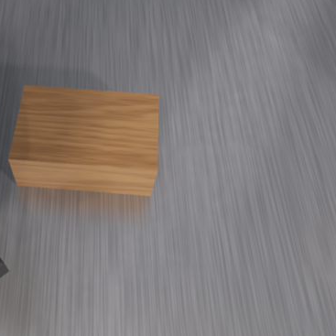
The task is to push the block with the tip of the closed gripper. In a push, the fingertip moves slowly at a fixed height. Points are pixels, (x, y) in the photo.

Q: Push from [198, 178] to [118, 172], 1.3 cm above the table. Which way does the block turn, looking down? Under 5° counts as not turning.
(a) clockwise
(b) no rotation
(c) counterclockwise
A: a

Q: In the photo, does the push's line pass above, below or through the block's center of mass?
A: Below it

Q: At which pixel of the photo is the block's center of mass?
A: [87, 140]
